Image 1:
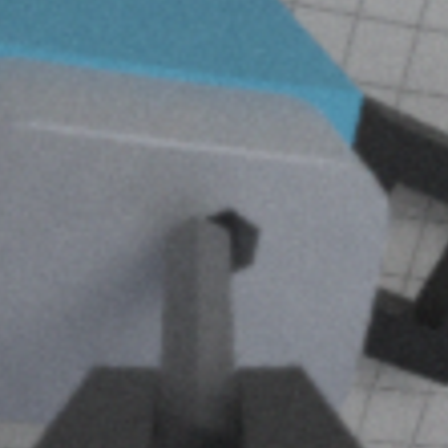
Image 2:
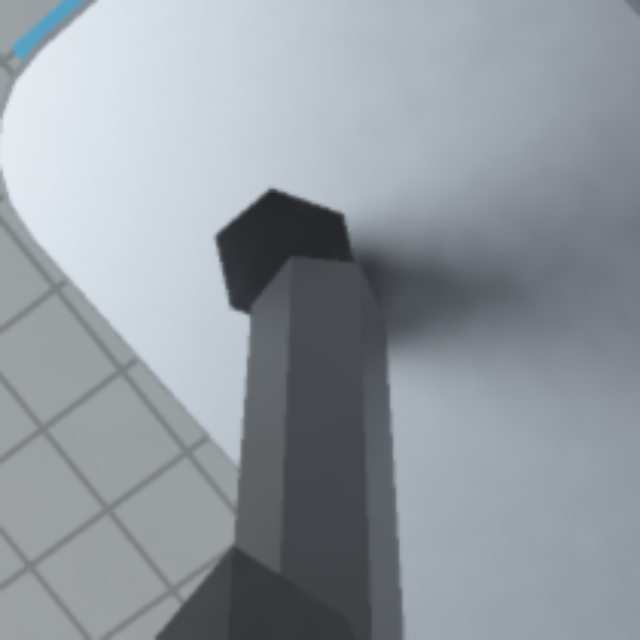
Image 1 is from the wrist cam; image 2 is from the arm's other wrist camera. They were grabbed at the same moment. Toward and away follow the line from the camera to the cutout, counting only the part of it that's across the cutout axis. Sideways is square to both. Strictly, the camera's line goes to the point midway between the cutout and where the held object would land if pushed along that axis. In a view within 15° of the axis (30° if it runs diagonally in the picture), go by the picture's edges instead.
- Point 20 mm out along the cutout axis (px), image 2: [230, 387]
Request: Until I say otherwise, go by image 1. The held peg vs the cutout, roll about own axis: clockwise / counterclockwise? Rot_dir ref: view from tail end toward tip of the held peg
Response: Counterclockwise
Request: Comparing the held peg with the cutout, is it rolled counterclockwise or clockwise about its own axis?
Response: Counterclockwise
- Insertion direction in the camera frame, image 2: [0.13, -0.14, 0.98]
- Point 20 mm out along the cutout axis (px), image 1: [261, 321]
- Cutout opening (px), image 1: [222, 244]
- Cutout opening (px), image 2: [286, 261]
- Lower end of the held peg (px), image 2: [318, 312]
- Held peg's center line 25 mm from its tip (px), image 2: [316, 564]
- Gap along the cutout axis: 2 mm
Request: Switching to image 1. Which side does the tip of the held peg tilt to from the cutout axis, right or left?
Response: Right
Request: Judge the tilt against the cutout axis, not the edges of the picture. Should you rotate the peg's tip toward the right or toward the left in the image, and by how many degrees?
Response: Toward the left, 9°
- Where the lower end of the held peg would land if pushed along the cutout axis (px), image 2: [322, 302]
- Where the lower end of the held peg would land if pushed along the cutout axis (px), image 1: [194, 241]
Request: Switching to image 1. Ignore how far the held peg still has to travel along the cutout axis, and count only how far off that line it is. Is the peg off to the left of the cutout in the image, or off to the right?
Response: It's off to the left.
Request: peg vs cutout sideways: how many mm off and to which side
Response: 3 mm, left
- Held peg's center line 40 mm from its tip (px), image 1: [197, 411]
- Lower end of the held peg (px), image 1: [197, 247]
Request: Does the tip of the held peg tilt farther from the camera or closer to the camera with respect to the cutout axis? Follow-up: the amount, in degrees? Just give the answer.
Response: Farther, 6°
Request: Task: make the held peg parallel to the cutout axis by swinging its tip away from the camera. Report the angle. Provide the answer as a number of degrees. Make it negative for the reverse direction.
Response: -6
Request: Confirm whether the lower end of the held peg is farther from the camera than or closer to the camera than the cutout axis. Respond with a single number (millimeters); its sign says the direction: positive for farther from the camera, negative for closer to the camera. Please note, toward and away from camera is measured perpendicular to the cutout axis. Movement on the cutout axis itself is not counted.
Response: -2
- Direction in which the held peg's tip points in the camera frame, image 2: [0.00, -0.28, 0.96]
